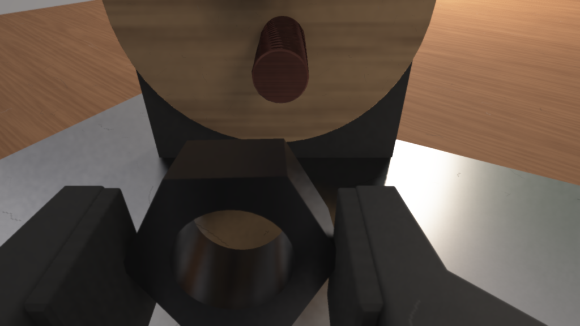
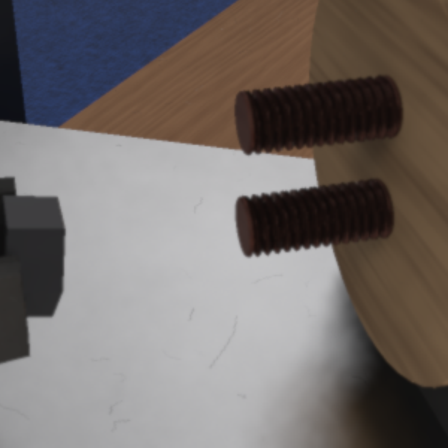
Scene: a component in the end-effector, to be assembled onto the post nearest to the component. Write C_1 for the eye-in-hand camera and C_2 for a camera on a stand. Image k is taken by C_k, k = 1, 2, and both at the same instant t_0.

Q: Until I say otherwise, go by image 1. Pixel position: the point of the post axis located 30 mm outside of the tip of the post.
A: [277, 135]
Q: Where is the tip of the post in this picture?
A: [280, 78]
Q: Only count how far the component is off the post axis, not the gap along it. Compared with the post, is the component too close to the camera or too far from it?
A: Too far
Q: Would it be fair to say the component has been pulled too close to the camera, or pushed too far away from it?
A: pushed
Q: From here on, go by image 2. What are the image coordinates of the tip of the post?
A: [242, 227]
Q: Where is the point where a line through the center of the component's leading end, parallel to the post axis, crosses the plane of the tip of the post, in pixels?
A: [236, 231]
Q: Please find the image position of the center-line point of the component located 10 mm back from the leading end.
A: [15, 256]
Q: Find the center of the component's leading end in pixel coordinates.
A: [55, 256]
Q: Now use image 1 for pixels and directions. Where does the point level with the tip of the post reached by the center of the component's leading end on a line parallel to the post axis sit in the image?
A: [260, 95]
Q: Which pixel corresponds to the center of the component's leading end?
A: [241, 209]
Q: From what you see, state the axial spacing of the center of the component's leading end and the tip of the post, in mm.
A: 46.3
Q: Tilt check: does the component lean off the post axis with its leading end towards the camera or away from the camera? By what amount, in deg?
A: 11.8° away
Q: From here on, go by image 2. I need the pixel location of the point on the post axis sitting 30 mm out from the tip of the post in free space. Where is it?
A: [122, 243]
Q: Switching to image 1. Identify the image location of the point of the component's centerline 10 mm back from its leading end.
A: [235, 246]
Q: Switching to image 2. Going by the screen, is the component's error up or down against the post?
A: The error is down on the screen.
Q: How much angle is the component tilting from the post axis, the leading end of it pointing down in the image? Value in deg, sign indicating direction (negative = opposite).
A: 7.8
